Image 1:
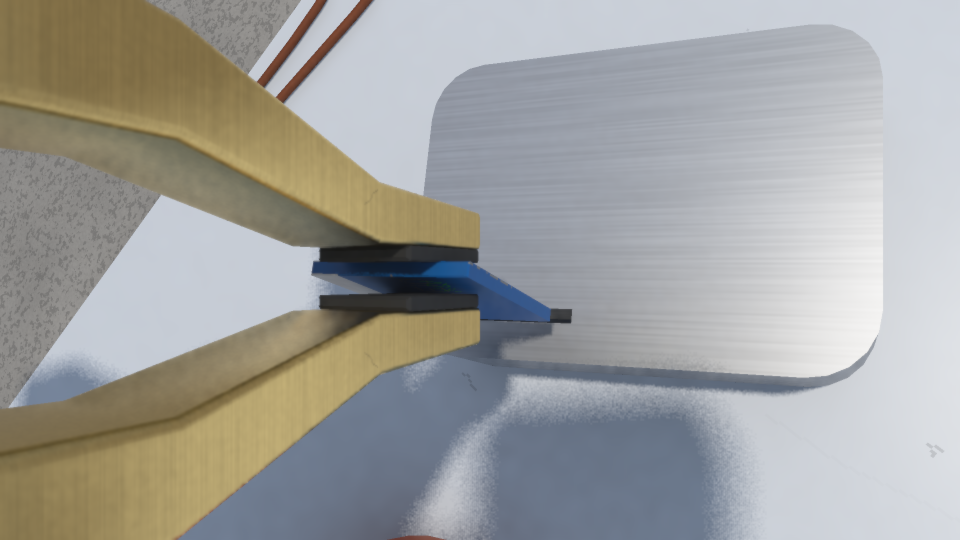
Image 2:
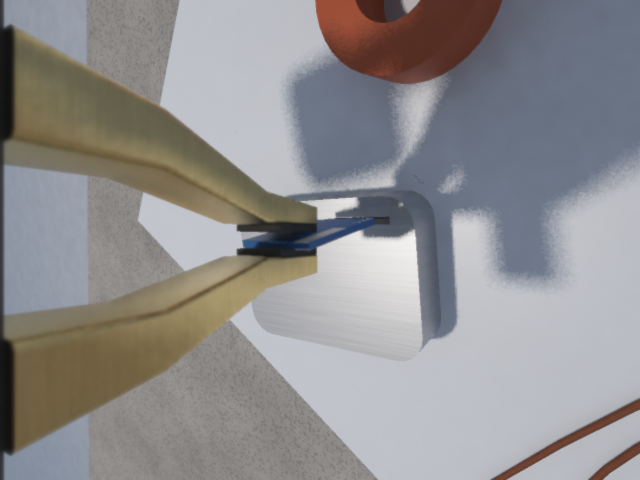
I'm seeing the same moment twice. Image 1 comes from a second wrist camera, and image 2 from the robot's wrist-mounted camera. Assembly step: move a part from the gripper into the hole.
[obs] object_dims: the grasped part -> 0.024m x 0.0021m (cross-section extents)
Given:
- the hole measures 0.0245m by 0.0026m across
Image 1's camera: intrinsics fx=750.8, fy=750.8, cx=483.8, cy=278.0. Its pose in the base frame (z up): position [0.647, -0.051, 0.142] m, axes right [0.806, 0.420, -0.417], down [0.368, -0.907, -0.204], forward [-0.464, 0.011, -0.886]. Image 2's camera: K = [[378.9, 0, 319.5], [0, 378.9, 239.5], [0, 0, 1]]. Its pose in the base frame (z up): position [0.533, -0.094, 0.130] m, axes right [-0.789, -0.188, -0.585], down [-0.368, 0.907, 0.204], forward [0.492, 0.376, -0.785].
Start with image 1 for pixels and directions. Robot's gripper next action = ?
Shift the part 1 mm up in the image. Then guide it straight in.
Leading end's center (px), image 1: (483, 313)
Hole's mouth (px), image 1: (507, 314)
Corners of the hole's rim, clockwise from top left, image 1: (448, 305), (572, 309), (571, 323), (446, 318)
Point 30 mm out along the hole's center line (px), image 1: (426, 280)
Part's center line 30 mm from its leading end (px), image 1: (393, 271)
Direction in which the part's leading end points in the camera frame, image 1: [0.40, 0.22, 0.89]
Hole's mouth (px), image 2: (357, 221)
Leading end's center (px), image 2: (341, 221)
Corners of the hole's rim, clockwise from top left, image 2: (328, 218), (389, 216), (390, 224), (328, 225)
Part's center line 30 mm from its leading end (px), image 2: (278, 243)
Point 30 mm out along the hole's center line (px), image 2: (303, 238)
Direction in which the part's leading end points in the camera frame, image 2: [0.60, -0.22, 0.77]
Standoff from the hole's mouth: 10 mm
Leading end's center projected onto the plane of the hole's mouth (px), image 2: (357, 217)
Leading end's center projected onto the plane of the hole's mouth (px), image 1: (506, 322)
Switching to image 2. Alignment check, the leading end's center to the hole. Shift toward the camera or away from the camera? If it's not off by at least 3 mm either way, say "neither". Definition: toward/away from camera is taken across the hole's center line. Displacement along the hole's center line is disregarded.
neither
